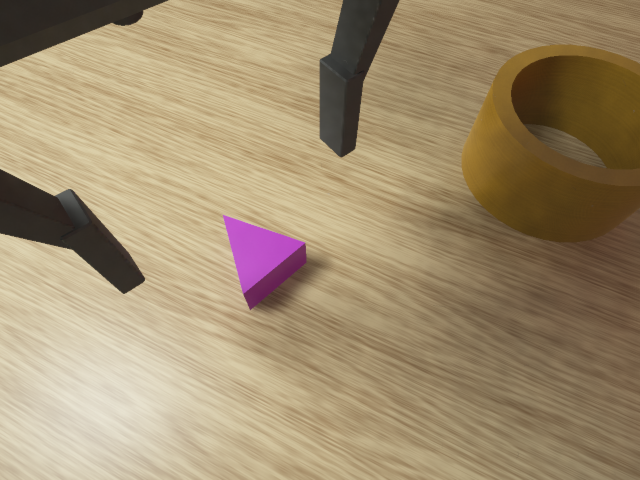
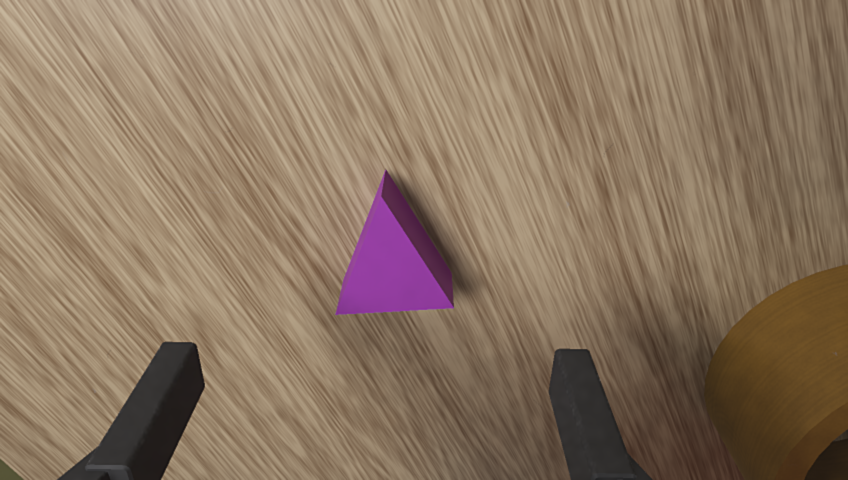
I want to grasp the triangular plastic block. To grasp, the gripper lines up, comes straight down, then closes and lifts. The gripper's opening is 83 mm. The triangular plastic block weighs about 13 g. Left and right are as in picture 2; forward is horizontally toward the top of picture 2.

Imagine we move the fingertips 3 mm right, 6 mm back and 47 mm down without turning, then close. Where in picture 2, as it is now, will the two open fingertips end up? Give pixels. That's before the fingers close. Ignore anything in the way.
[265, 280] and [531, 285]

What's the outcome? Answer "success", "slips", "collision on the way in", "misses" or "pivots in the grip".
success

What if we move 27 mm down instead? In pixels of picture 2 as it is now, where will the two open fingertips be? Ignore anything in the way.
[233, 301] and [533, 306]
